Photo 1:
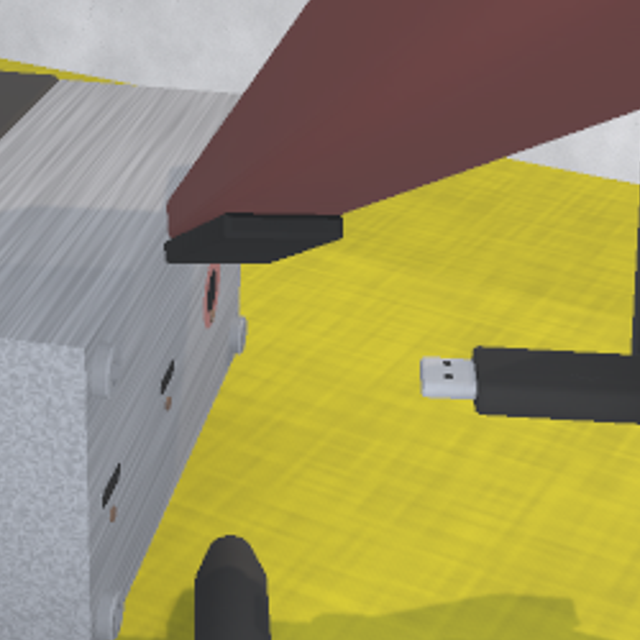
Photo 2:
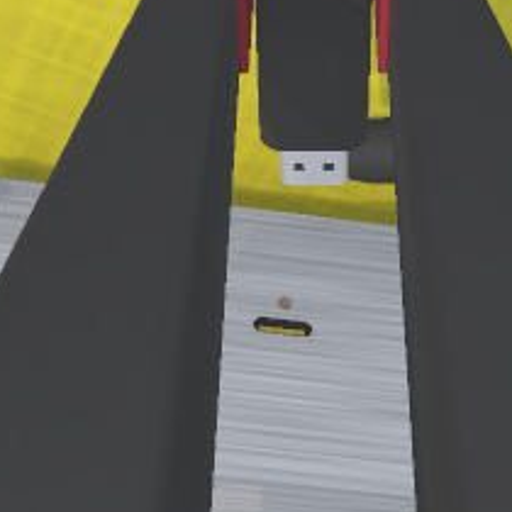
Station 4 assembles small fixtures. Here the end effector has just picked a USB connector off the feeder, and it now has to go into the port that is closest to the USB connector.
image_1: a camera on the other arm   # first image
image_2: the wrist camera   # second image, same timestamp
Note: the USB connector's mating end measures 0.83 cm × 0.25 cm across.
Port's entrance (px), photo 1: [167, 377]
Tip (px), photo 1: [421, 376]
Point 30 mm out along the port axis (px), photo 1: [382, 403]
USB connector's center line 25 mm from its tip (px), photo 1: [613, 387]
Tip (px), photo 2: [313, 179]
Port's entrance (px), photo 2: [282, 327]
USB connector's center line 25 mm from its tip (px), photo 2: [313, 19]
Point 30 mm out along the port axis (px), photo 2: [312, 179]
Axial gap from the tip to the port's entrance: 34.7 mm
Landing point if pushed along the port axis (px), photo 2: [279, 353]
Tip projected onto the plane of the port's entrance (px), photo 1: [168, 346]
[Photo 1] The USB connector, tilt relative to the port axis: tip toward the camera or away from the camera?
Toward
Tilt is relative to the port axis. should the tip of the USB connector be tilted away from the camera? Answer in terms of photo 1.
yes
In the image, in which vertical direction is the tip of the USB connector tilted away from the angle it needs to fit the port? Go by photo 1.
Down
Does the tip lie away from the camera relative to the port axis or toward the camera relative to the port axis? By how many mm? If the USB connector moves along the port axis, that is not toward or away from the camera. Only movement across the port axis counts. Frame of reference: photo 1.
Toward, 1.9 mm
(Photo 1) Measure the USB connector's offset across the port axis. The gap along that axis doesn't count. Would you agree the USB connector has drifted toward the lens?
Yes
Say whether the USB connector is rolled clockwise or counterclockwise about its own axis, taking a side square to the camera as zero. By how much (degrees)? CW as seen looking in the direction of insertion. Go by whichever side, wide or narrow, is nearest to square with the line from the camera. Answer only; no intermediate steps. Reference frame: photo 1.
Counterclockwise, 29 deg
